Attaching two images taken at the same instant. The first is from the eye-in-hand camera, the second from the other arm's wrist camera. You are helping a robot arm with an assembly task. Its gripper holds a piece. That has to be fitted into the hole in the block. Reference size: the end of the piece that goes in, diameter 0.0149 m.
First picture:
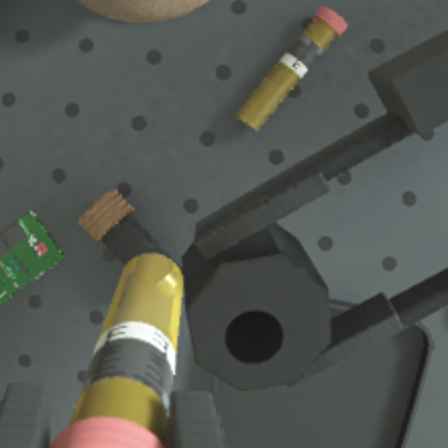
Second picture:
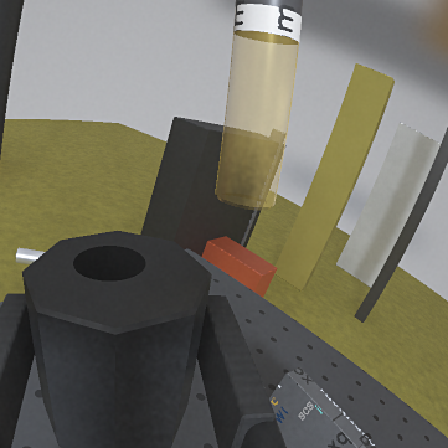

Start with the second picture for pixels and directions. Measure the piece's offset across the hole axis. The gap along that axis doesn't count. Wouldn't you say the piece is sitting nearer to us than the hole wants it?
No

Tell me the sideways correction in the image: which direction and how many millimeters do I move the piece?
Left, 29.9 mm

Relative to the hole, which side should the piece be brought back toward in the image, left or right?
Left

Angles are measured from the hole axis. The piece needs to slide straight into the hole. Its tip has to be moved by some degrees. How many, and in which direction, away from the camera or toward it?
3 degrees, away from the camera.
